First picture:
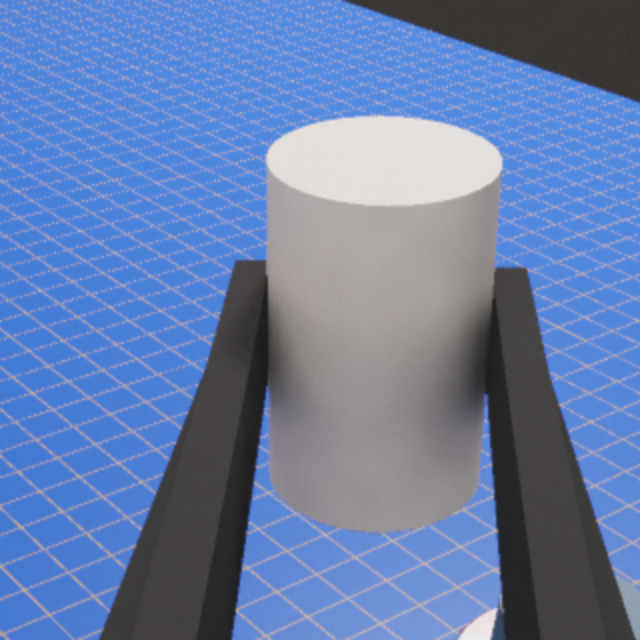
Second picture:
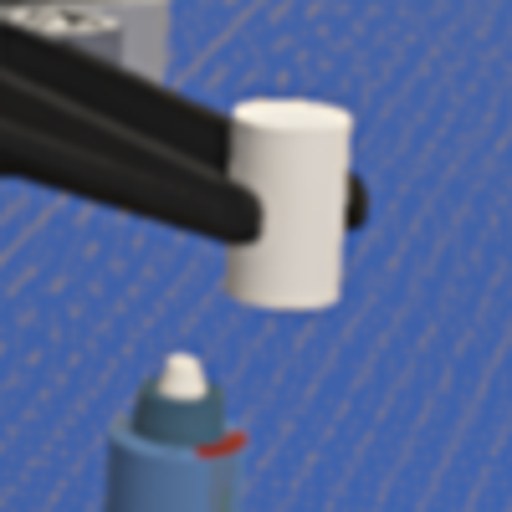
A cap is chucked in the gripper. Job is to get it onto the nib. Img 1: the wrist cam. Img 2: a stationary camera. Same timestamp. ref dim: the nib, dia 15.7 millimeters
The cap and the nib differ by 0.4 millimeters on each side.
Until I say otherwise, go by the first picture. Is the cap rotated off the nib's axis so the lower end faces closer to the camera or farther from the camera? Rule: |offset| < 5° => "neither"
neither
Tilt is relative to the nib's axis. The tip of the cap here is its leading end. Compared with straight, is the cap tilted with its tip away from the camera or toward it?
It's tilted with its tip away from the camera.
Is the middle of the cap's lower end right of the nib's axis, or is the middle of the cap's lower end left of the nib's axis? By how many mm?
19 mm left
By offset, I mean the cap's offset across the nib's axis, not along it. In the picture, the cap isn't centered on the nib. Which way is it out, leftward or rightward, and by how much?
Leftward, 19 mm
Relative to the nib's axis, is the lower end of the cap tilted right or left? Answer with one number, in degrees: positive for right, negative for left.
0
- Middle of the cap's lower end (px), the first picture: (373, 473)
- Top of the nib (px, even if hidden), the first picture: (580, 564)
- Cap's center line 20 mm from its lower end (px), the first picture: (380, 274)
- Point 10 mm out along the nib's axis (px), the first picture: (591, 472)
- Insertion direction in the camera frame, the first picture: [-0.01, 0.88, 0.48]
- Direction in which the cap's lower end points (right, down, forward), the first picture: [0.00, 0.87, 0.50]
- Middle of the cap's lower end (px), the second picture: (280, 293)
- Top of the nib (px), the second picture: (183, 361)
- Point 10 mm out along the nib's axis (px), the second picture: (187, 302)
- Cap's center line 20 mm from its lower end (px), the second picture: (288, 176)
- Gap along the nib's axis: 9 mm
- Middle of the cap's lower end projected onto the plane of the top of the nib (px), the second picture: (276, 345)
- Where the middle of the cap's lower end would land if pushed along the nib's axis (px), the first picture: (370, 555)
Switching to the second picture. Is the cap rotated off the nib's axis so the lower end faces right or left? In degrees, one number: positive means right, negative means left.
1
